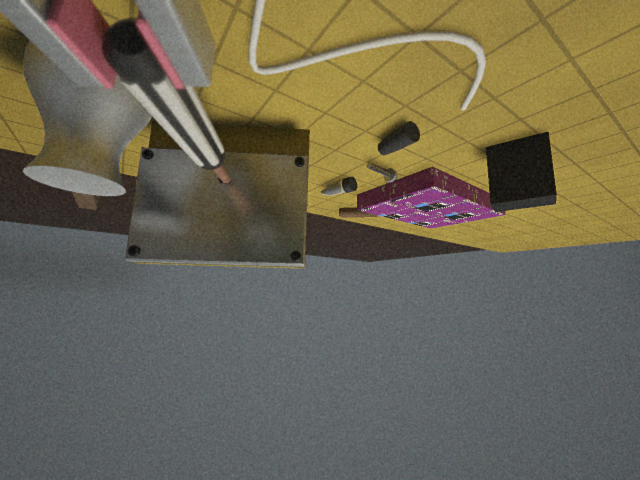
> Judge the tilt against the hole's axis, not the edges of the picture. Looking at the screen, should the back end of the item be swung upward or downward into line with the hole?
upward

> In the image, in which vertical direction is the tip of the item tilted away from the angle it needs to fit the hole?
Up

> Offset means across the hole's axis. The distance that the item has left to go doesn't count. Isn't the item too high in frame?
No

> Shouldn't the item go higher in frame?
Yes

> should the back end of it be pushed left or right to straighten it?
left

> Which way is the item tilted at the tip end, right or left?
Left

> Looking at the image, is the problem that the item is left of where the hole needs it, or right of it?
It's right of it.

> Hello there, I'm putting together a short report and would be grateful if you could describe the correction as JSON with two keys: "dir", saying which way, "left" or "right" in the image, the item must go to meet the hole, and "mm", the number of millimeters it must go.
{"dir": "left", "mm": 3.0}

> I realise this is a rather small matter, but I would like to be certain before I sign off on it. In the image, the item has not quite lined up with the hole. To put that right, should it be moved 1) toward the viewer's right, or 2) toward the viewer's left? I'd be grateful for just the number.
2
